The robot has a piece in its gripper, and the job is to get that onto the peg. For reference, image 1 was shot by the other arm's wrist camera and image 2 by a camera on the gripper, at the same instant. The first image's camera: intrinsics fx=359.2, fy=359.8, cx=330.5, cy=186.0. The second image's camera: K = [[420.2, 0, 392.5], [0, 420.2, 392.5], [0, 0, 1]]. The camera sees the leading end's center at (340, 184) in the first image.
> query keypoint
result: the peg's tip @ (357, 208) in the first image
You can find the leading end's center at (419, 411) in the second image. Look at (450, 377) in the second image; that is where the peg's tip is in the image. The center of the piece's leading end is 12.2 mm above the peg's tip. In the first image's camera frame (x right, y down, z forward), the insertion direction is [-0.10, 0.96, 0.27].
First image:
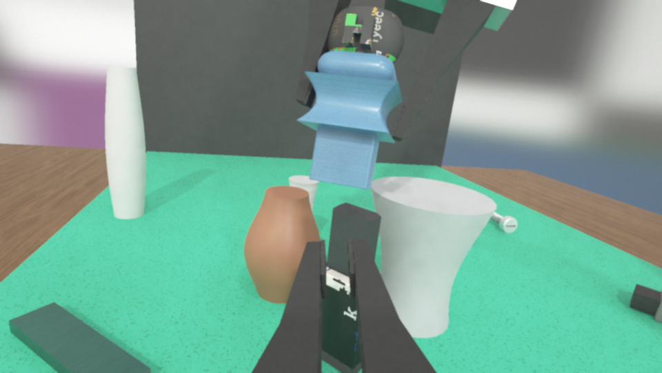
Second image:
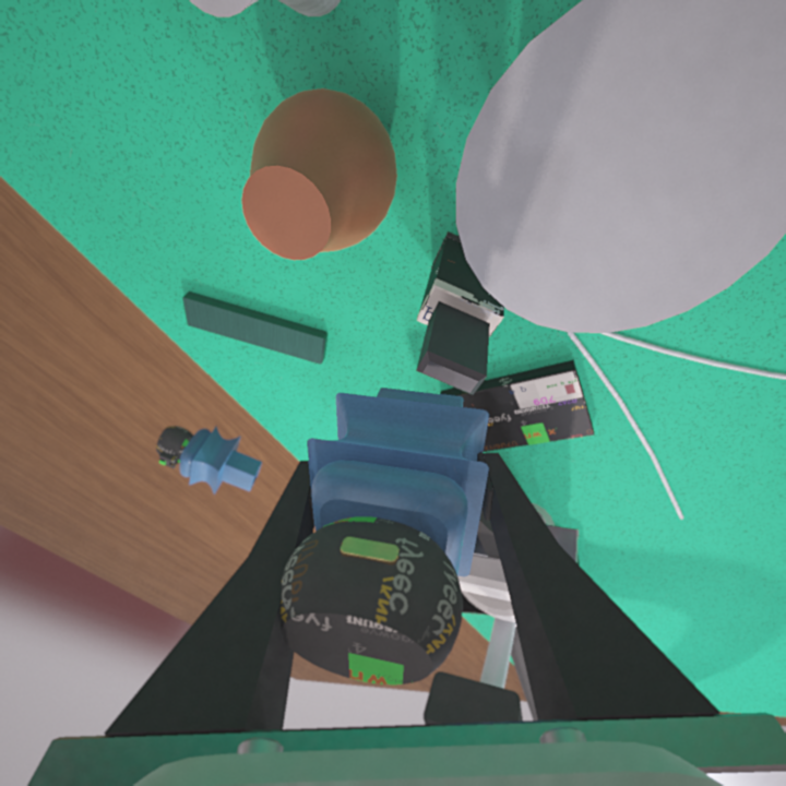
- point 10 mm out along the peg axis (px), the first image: (359, 188)
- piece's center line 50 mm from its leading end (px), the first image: (358, 77)
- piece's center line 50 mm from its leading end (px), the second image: (388, 526)
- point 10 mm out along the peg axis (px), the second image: (447, 397)
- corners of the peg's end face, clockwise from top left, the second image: (429, 360), (478, 381), (470, 392), (422, 373)
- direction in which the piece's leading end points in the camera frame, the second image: [0.20, -0.49, 0.85]
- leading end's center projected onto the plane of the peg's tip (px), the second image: (424, 386)
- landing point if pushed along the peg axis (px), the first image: (337, 208)

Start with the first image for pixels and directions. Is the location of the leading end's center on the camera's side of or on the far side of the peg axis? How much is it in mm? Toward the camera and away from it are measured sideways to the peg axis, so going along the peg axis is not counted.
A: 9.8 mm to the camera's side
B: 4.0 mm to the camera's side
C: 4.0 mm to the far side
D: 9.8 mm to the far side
B

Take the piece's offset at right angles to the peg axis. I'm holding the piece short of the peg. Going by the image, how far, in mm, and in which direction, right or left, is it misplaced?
9.4 mm, left

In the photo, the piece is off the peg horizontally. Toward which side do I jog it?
The right side

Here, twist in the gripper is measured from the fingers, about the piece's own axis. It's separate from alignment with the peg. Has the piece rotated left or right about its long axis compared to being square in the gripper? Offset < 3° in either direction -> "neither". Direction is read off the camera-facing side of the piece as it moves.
left

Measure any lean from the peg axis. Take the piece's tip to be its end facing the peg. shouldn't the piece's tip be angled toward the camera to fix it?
no

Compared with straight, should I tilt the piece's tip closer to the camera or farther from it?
Farther from the camera.

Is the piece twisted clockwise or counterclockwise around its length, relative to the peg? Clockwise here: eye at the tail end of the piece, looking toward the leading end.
counterclockwise

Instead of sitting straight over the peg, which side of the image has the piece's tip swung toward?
Left

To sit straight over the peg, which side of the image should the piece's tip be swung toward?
Right
